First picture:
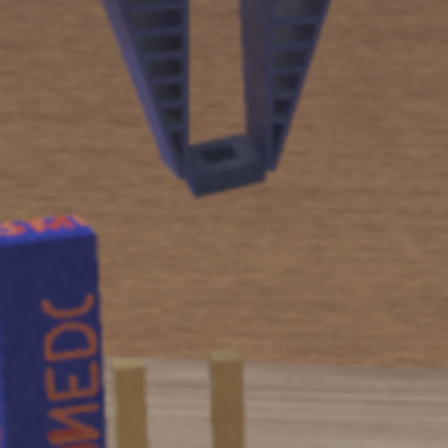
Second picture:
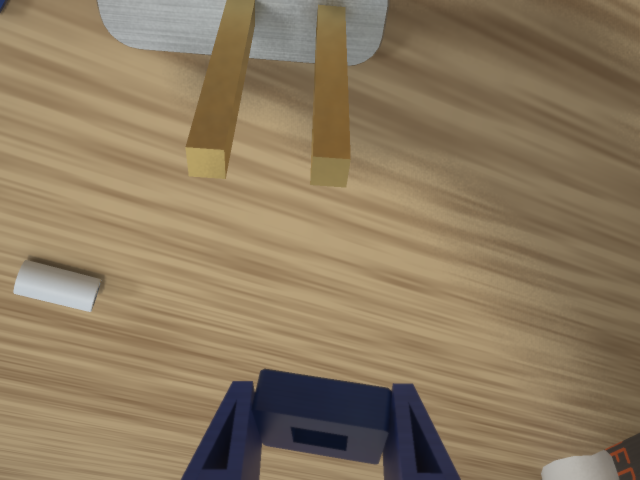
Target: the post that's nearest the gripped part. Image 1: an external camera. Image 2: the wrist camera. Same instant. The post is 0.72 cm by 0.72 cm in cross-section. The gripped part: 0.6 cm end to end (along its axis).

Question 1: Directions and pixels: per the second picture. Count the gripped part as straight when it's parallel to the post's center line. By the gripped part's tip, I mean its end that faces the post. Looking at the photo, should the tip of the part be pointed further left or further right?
It should be pointed further left.
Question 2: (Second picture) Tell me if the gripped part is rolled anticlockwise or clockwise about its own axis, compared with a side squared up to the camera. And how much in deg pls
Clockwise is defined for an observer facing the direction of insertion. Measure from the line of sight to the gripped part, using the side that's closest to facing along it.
Anticlockwise, 3 deg
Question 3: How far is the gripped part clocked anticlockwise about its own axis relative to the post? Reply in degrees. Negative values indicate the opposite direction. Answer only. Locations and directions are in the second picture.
5
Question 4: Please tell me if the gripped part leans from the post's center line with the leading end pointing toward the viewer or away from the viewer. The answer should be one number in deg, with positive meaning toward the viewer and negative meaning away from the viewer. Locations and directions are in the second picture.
8
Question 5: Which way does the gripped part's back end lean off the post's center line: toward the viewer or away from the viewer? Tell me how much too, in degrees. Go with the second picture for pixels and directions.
Away, 8 deg
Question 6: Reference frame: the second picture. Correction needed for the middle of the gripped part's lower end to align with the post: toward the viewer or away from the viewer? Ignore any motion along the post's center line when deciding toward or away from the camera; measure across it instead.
Toward
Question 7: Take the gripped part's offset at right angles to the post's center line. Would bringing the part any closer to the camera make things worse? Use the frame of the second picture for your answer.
No
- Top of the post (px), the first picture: [225, 355]
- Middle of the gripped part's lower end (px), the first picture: [221, 176]
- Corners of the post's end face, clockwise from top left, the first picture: [208, 351], [238, 349], [243, 358], [213, 361]
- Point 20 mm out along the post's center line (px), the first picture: [223, 275]
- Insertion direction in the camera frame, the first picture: [0.01, 0.93, 0.37]
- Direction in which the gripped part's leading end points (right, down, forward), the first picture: [0.11, 0.84, 0.53]
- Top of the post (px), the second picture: [329, 172]
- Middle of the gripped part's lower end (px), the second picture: [325, 399]
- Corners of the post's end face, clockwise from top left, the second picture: [312, 156], [350, 159], [346, 187], [310, 185]
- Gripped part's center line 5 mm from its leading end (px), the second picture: [320, 434]
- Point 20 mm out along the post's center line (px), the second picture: [329, 250]
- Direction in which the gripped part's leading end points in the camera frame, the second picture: [0.16, -0.82, 0.55]
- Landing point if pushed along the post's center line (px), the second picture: [327, 185]
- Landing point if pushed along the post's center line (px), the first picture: [227, 359]
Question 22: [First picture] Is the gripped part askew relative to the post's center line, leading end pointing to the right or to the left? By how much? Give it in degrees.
Right, 6 deg
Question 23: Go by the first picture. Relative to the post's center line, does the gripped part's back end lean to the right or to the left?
Left
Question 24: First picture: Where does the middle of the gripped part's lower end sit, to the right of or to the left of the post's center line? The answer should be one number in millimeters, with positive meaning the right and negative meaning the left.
0.3
